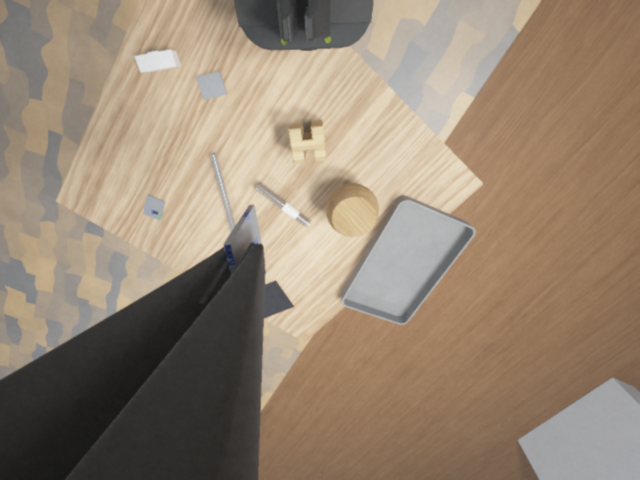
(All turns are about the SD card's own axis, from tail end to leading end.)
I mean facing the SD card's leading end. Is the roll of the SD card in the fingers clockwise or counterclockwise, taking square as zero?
Clockwise
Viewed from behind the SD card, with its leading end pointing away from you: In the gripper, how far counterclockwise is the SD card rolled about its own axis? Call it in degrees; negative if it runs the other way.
5
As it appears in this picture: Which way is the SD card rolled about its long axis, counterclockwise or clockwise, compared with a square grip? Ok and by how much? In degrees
5 degrees counterclockwise
